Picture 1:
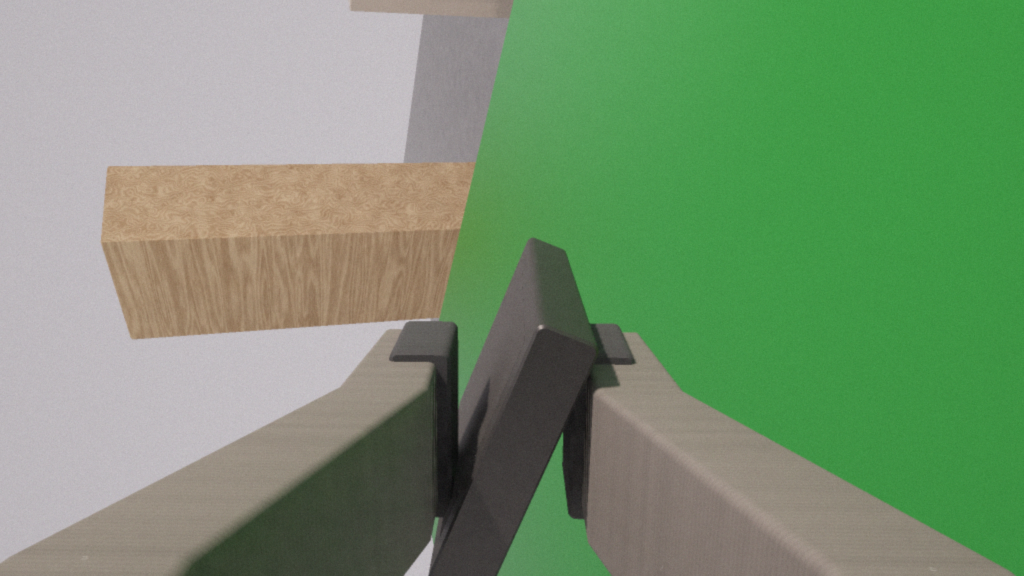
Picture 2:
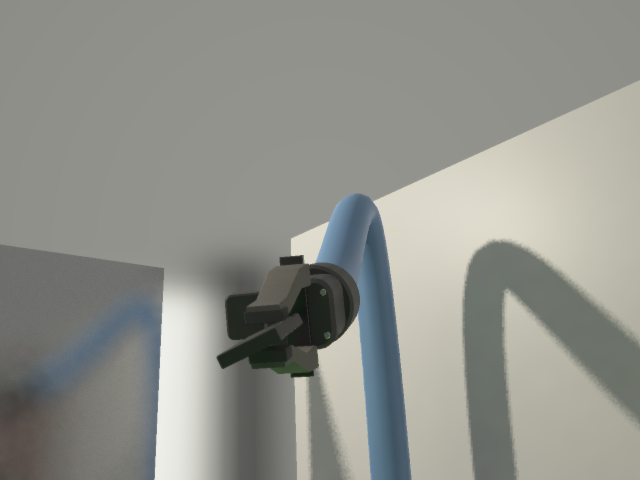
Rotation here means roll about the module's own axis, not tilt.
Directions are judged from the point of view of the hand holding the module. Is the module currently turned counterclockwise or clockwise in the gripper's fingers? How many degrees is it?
22° clockwise
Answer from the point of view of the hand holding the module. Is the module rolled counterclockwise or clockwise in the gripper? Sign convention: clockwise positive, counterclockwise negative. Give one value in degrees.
22
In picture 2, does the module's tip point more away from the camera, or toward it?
Toward
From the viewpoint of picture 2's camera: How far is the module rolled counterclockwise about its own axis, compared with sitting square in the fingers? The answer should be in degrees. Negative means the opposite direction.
22
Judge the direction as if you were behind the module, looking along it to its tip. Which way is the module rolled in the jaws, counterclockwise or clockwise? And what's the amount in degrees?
22° clockwise
